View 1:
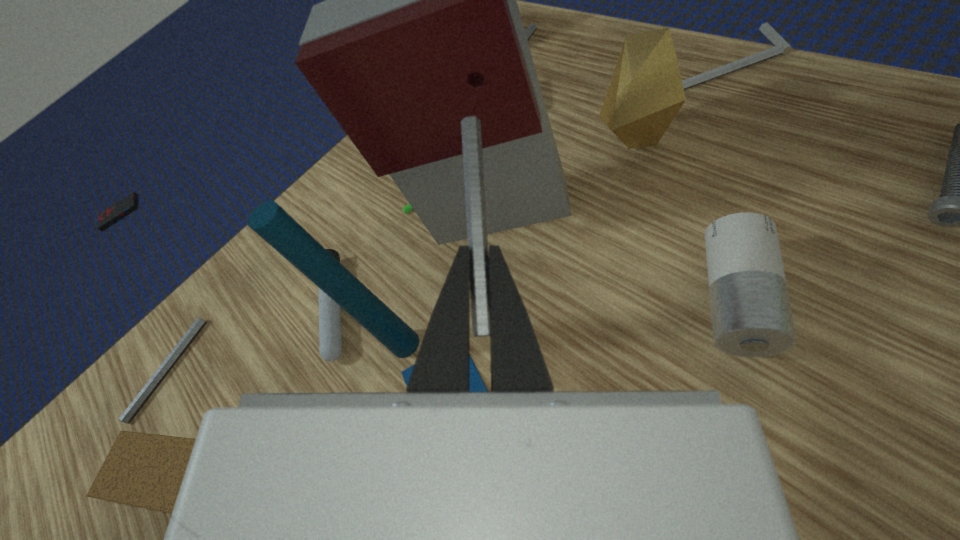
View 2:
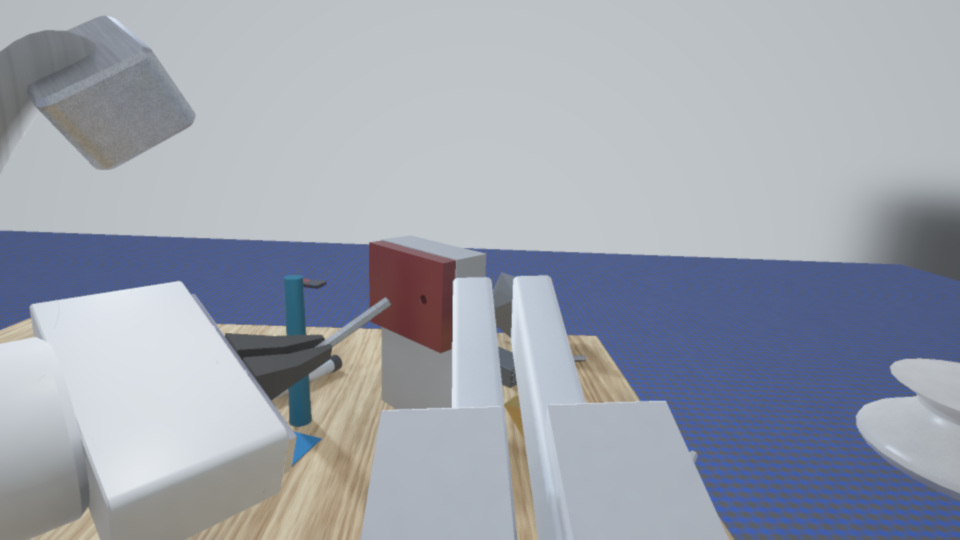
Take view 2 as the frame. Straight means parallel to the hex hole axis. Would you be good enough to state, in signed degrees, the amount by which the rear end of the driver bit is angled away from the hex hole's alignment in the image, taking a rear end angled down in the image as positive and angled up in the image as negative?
+21°

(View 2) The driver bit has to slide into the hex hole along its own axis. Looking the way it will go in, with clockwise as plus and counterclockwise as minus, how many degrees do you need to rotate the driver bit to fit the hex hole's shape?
-19°

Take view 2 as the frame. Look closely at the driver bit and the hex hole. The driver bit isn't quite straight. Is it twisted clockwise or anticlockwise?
clockwise

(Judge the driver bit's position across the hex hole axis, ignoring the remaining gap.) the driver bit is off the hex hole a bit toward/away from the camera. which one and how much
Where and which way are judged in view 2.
toward, 1.7 mm

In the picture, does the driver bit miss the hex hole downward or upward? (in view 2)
It misses upward in the picture.

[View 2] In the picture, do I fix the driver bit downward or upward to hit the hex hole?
Fix it downward in the picture.

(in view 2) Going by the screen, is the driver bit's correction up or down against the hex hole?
The correction is down on the screen.

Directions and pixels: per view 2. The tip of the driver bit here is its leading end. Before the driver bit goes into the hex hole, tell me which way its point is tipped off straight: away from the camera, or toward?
Toward

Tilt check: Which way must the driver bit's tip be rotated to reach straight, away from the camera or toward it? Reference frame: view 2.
The tip must be rotated 16° away from the camera.
